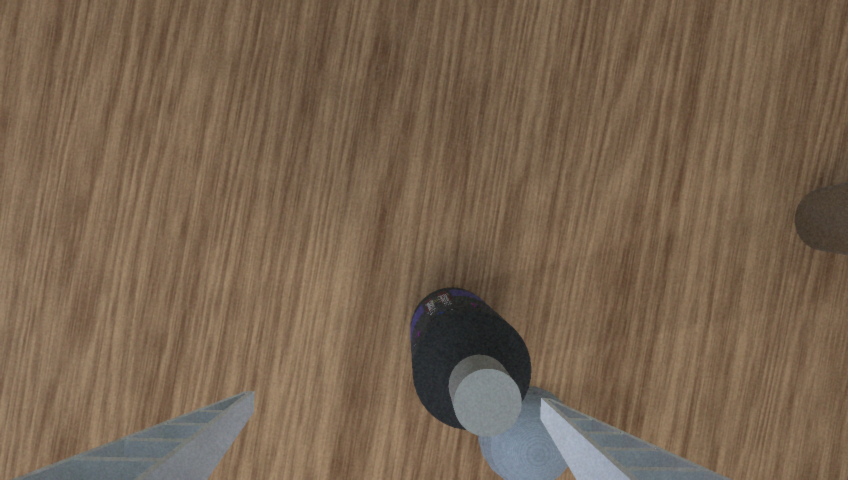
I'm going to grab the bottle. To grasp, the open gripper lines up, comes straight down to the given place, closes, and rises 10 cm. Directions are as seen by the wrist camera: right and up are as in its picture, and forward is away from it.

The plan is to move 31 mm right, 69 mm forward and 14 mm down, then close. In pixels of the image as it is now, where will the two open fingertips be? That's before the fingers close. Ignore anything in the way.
(375, 383) and (573, 388)

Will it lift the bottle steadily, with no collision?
Yes

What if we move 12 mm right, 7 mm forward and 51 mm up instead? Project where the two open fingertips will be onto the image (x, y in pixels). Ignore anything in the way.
(297, 239) and (570, 249)

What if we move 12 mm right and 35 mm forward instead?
(315, 372) and (550, 378)

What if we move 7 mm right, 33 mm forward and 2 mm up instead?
(301, 367) and (538, 373)

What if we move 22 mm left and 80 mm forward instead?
(265, 346) and (456, 352)
